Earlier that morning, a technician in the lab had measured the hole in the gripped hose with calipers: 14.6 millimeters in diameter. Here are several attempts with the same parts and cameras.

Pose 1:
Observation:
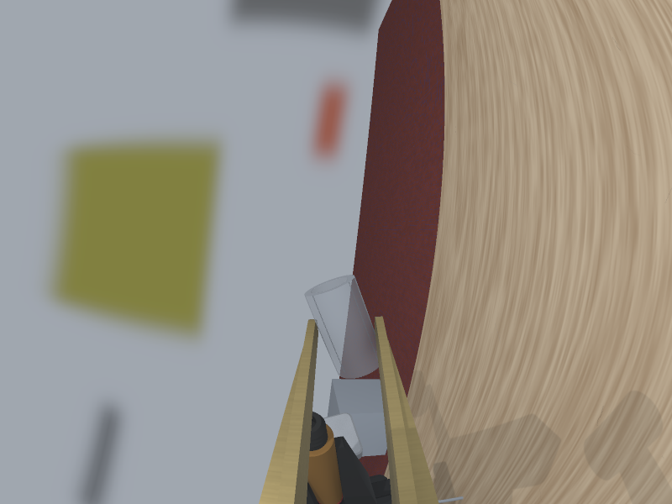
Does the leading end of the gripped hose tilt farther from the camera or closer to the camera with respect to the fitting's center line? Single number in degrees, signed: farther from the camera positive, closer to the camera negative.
-20

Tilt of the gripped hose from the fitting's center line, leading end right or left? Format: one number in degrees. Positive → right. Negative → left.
+16
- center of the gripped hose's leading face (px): (360, 364)
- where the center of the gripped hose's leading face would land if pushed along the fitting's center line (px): (360, 384)

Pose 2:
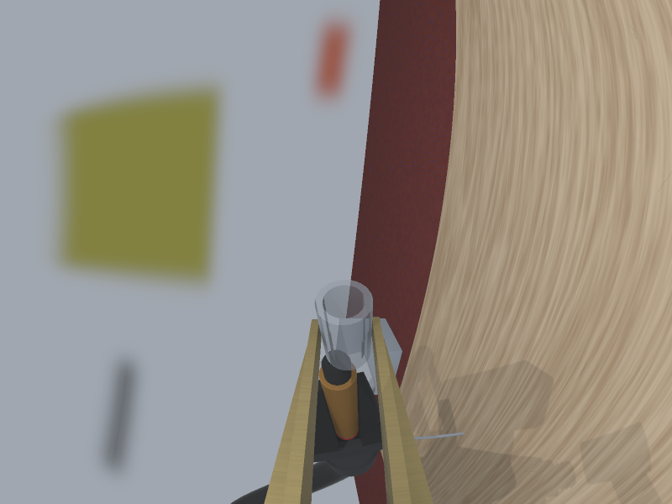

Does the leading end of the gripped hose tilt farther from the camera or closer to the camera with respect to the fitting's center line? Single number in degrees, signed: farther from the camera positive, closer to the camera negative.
+4

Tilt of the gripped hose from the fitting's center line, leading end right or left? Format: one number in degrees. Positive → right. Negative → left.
0
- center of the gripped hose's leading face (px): (348, 350)
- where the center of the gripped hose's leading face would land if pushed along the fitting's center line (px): (348, 359)

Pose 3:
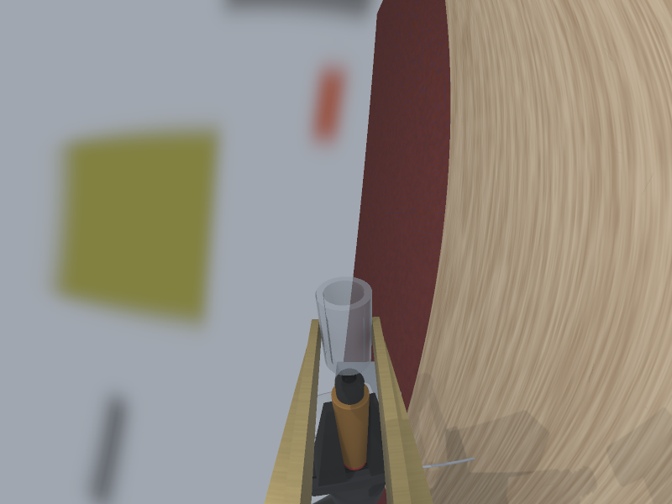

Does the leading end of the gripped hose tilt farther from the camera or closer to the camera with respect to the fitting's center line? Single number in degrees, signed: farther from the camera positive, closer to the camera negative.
0

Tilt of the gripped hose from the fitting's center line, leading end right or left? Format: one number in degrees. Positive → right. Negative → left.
0
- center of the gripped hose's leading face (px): (347, 357)
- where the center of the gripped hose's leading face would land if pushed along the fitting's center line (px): (349, 377)
